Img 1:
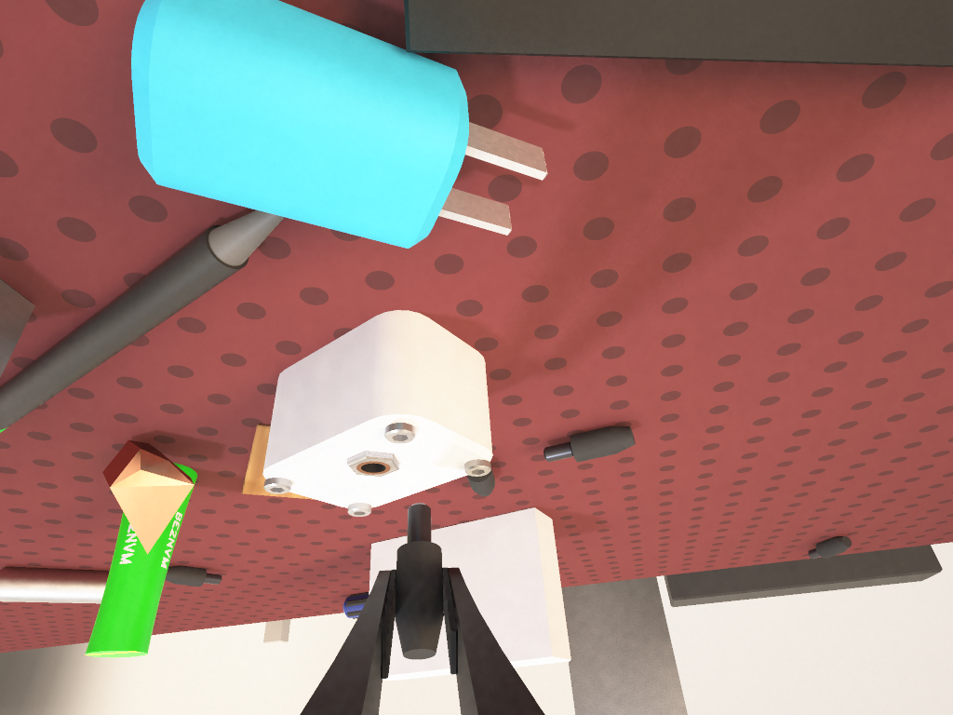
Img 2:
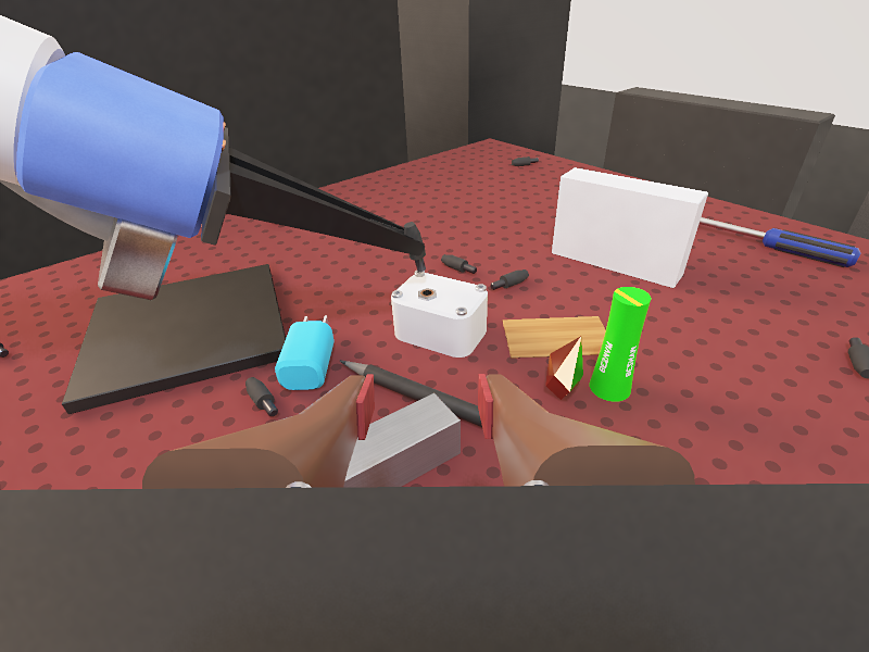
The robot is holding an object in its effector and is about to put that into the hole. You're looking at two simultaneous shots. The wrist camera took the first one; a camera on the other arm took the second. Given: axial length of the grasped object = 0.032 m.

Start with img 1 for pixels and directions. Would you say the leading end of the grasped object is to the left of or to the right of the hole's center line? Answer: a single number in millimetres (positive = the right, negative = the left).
11.1
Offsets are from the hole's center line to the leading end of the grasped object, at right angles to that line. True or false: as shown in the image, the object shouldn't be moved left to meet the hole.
False
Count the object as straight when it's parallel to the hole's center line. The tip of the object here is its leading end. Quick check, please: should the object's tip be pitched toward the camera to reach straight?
Yes
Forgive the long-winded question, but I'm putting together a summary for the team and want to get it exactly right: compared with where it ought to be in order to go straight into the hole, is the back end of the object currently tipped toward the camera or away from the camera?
Toward
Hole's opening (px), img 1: (373,468)
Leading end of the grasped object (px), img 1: (419,507)
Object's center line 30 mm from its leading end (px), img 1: (419,642)
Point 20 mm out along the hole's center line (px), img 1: (369,552)
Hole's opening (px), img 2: (427,292)
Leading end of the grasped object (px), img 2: (421,270)
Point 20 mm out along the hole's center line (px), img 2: (425,264)
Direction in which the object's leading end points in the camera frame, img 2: [0.21, 0.75, 0.63]
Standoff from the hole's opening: 9.8 mm
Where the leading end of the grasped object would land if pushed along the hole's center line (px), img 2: (422,284)
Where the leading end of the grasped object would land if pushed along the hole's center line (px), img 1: (419,468)
